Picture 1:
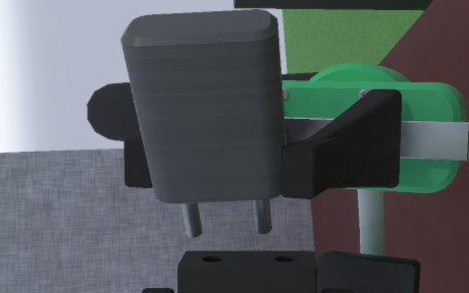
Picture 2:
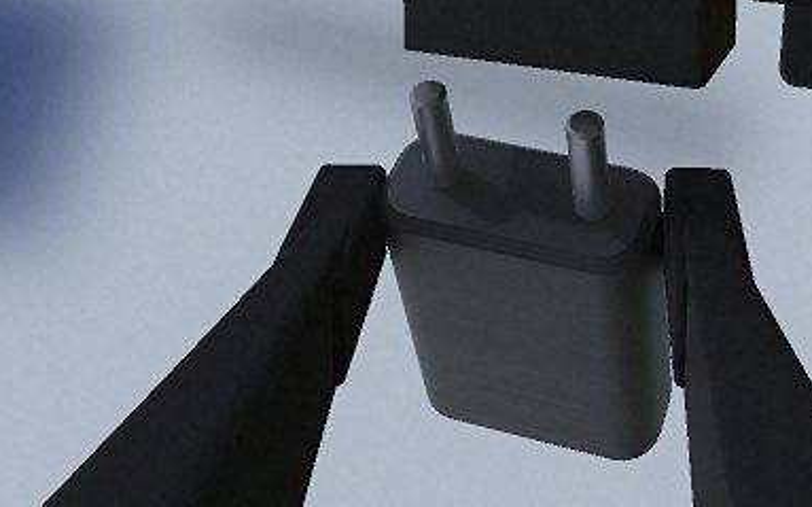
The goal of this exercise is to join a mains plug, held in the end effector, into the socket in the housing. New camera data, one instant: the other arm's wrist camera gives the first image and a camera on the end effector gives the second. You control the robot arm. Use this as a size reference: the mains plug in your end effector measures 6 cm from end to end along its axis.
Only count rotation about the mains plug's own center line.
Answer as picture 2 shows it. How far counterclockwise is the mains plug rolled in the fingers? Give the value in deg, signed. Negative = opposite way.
-17

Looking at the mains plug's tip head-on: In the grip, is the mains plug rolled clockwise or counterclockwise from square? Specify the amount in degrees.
clockwise, 17°

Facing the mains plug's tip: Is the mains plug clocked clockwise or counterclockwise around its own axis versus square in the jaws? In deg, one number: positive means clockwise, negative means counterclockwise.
+17
